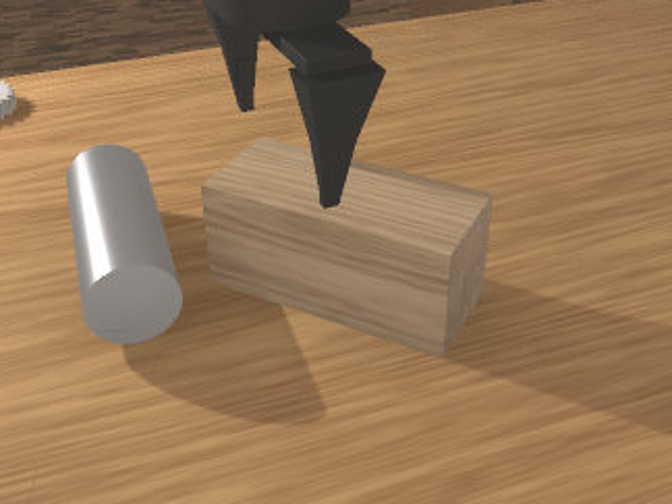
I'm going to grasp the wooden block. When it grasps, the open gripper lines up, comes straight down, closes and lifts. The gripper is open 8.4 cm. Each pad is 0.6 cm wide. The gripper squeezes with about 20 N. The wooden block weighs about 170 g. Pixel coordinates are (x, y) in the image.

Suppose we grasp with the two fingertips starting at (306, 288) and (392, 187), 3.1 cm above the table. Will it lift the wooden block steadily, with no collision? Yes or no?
Yes
